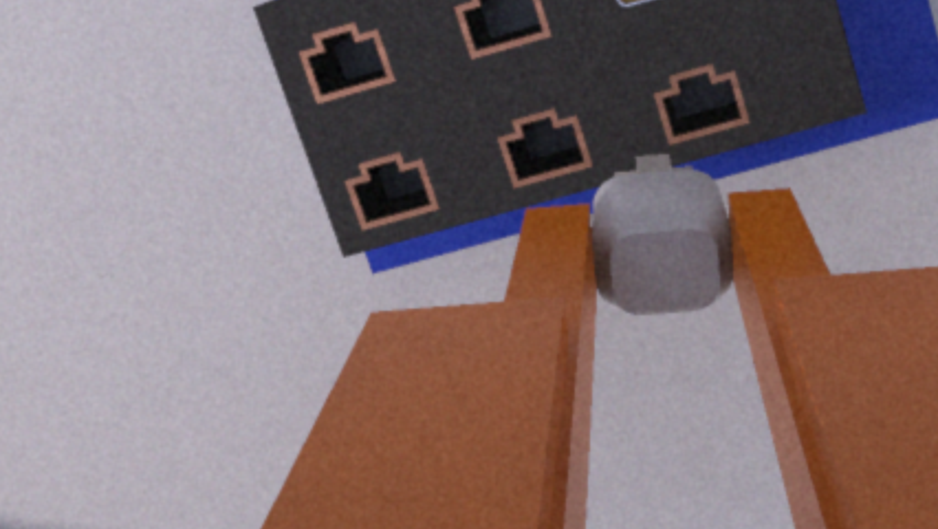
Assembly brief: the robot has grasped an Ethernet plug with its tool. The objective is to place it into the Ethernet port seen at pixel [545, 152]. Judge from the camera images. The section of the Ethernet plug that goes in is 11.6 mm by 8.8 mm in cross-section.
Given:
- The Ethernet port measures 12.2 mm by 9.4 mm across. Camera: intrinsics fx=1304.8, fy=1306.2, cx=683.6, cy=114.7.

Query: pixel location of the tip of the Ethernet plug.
(654, 190)

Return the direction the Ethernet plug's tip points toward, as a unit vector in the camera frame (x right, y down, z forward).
[-0.06, -0.23, 0.97]

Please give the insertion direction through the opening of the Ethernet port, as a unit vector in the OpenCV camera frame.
[0.03, -0.21, 0.98]

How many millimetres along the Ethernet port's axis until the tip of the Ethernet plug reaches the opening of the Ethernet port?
27.8 mm

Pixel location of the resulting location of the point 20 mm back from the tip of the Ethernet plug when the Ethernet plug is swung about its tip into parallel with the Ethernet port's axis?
(646, 229)

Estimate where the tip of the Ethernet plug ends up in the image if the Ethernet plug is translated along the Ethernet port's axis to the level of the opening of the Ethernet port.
(663, 146)

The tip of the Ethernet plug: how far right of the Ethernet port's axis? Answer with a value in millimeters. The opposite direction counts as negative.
20.4

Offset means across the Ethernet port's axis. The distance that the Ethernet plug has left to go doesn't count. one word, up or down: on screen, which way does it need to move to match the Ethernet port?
down

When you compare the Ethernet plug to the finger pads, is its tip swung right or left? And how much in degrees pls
Left, 1°

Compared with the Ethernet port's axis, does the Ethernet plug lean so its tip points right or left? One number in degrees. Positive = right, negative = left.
-5

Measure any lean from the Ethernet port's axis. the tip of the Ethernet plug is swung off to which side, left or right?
left

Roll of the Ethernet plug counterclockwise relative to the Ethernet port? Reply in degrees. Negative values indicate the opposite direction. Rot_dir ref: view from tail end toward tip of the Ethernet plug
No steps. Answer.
-13
